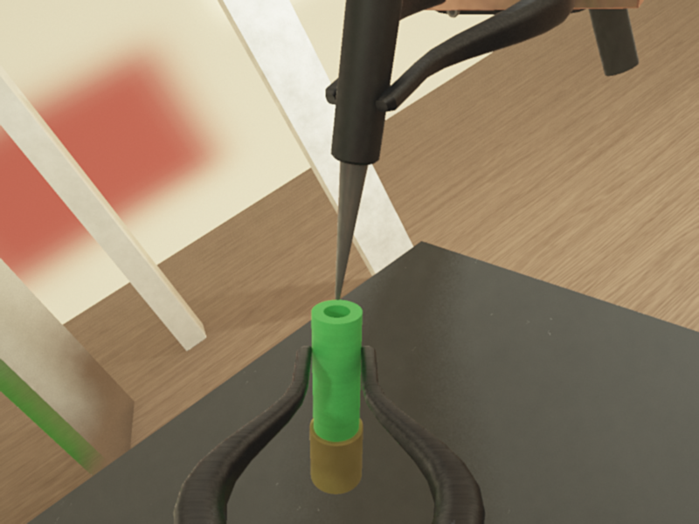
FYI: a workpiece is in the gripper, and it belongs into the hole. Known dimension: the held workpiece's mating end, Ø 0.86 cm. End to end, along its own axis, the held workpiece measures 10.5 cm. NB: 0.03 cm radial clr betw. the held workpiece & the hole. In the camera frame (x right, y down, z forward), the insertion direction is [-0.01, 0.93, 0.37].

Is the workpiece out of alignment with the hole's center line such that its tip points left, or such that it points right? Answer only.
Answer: Left
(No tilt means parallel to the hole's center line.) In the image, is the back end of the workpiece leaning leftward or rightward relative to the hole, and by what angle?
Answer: Rightward, 6°
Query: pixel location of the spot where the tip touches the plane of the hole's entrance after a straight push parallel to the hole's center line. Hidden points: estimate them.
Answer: (337, 311)
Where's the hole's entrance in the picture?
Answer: (336, 311)
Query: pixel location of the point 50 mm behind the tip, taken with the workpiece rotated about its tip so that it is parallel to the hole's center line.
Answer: (338, 146)
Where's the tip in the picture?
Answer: (337, 298)
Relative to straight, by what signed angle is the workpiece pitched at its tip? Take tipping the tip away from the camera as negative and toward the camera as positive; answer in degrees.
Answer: -5°
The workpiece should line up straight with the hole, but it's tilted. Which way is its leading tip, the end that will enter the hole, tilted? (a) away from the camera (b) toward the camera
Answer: a
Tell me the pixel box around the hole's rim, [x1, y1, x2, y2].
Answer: [323, 305, 350, 317]
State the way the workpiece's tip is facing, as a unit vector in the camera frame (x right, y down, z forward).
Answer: [-0.12, 0.88, 0.45]
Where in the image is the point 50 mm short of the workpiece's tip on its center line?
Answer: (355, 150)
